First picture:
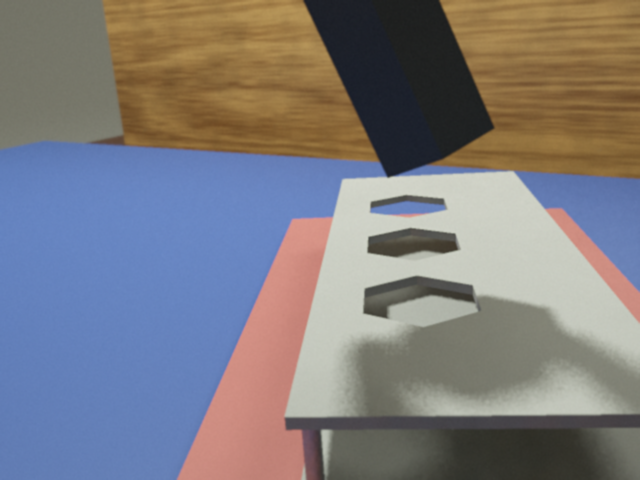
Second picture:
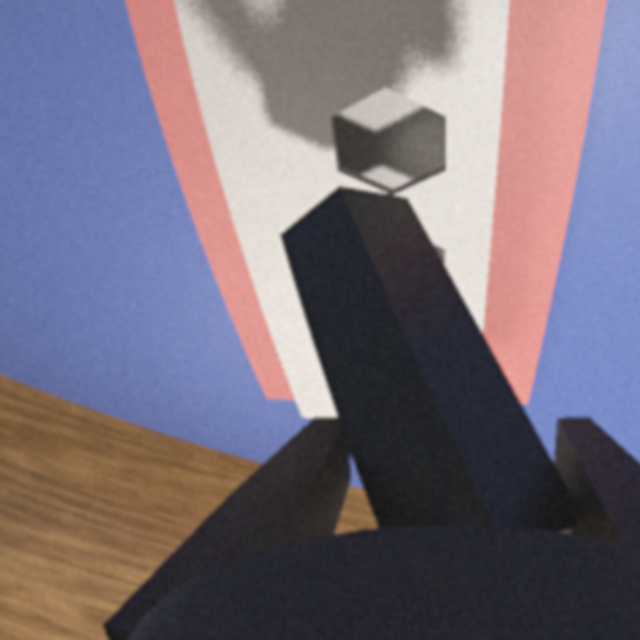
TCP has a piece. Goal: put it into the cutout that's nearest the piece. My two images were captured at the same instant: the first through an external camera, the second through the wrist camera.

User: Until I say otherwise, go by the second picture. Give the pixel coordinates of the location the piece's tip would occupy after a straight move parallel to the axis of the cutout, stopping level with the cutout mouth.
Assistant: (369, 136)
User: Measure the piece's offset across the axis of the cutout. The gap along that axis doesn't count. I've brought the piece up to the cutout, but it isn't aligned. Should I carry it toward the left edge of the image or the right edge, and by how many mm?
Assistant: The right edge, 7 mm
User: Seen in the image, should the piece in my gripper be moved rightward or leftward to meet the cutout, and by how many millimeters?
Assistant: Rightward, 7 mm
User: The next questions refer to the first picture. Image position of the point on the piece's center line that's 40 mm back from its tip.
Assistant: (381, 26)
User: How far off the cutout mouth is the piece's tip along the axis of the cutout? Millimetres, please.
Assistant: 51 mm
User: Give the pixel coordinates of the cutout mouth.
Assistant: (419, 298)
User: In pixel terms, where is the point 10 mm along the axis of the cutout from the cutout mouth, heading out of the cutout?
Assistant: (419, 270)
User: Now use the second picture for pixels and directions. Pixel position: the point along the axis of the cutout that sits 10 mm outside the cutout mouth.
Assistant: (386, 162)
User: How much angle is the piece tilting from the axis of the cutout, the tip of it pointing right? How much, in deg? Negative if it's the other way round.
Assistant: -23
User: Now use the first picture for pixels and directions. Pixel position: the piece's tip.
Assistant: (437, 149)
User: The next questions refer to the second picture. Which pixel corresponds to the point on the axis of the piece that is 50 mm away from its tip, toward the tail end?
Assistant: (415, 399)
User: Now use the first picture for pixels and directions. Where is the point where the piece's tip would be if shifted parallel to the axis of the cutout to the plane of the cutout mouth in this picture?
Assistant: (439, 302)
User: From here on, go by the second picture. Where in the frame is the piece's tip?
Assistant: (349, 242)
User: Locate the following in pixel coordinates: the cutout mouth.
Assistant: (389, 144)
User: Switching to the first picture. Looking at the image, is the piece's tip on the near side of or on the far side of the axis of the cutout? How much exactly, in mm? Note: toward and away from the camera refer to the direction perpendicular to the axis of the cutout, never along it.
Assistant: Near side, 3 mm
